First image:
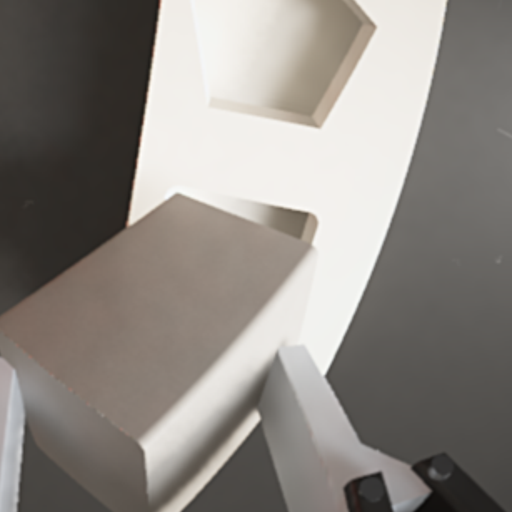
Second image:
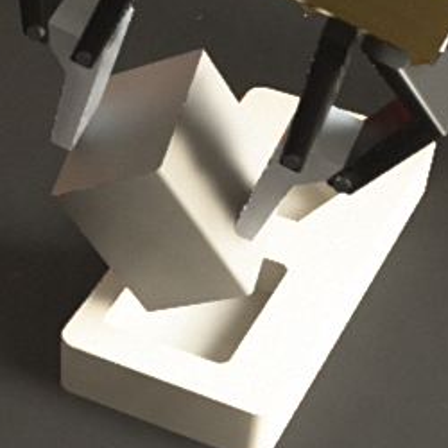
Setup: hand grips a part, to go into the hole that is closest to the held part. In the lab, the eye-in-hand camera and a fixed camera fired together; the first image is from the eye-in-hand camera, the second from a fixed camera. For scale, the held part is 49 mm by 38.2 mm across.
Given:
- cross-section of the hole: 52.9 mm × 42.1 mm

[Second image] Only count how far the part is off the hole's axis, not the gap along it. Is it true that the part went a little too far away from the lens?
Yes
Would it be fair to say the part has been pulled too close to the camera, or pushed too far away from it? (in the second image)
pushed
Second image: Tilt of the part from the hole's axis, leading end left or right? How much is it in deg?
right, 33 degrees
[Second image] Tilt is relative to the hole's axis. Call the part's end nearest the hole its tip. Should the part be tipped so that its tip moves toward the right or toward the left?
Its tip should move toward the left.
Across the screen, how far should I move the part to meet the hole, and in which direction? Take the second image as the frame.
3.9 mm to the left
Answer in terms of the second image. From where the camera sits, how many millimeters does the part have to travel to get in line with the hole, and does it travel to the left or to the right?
3.9 mm, to the left
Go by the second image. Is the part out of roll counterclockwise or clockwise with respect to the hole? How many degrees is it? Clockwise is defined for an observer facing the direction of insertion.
counterclockwise, 7 degrees
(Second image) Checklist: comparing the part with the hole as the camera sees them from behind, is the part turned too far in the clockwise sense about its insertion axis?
No
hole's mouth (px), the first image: (223,283)
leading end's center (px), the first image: (235,295)
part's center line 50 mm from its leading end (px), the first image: (90,435)
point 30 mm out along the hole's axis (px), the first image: (219,352)
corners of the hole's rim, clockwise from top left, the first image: (167,183), (322,213), (267,364), (136,338)
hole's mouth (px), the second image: (197,293)
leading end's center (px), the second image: (216,244)
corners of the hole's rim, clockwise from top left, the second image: (172,226), (291,266), (226,367), (100,321)
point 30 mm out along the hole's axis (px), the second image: (206,218)
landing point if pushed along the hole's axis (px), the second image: (211,282)
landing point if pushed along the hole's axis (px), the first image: (235,264)
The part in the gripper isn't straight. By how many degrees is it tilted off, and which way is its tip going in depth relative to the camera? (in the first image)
10°, tip toward the camera
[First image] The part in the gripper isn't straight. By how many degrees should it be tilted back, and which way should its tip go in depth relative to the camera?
10°, tip away from the camera
